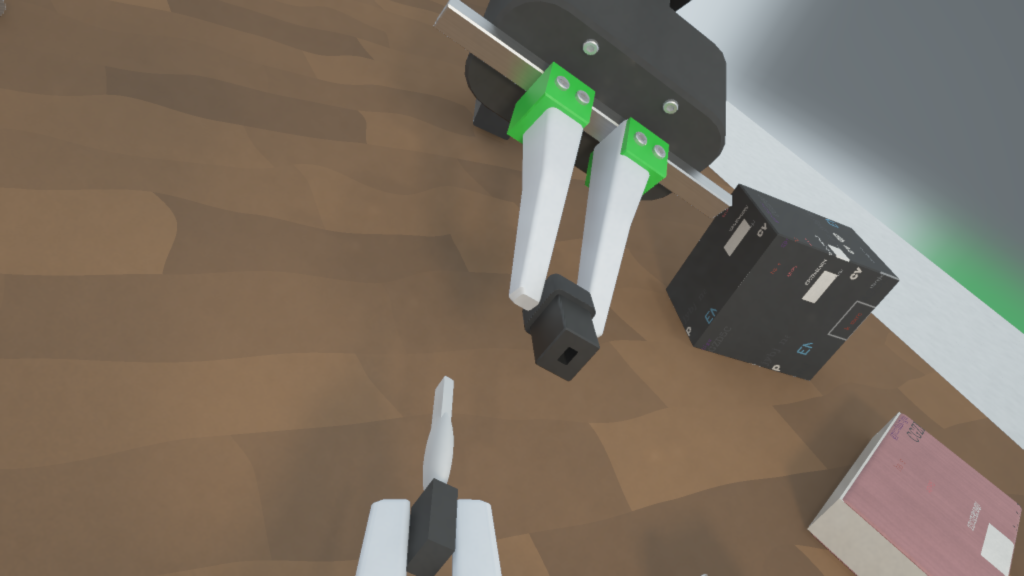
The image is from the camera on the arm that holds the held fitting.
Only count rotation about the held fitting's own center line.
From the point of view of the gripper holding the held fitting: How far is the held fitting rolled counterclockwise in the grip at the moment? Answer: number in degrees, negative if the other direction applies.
-29
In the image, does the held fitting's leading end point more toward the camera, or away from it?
Away
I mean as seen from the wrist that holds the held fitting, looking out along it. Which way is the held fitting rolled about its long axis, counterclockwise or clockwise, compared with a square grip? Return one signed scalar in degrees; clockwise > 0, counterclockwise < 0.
29
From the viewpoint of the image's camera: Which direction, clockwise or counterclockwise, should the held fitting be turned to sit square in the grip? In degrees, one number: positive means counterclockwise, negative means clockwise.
29
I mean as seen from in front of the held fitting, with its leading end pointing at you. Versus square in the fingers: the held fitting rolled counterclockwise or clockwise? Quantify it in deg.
Counterclockwise, 29°
